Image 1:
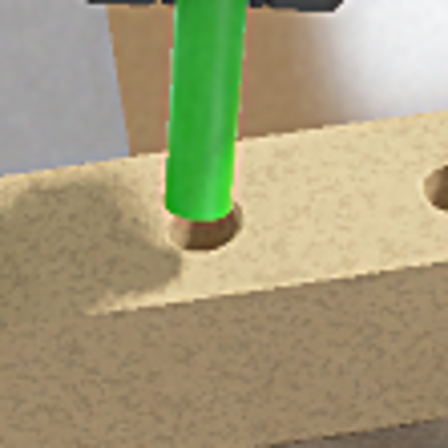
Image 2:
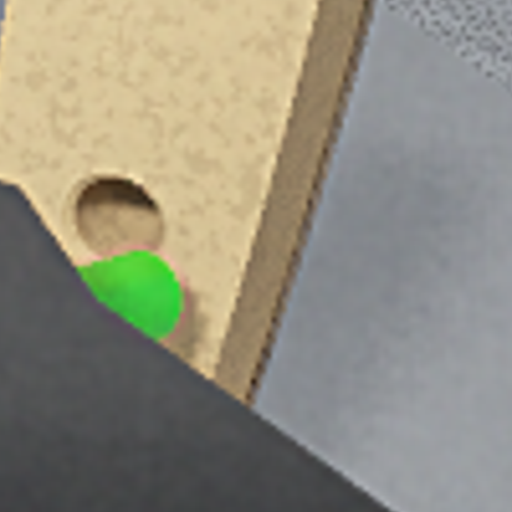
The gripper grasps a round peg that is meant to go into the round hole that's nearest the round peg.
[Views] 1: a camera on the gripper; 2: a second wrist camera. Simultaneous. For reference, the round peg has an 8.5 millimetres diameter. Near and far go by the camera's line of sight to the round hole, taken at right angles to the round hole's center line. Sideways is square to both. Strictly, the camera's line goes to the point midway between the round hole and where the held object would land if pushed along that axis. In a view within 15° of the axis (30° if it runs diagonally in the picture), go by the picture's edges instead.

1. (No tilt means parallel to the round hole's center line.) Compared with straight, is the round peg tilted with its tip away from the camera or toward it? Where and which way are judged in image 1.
It's tilted with its tip toward the camera.

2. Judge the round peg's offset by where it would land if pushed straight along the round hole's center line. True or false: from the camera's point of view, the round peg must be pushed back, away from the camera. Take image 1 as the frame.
True

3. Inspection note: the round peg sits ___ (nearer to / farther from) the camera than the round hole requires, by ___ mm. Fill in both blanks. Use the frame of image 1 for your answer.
Nearer to, 6.6 mm

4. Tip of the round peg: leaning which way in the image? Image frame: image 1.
Left

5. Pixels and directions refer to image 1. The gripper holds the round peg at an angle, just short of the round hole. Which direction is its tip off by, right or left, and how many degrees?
Left, 13 degrees
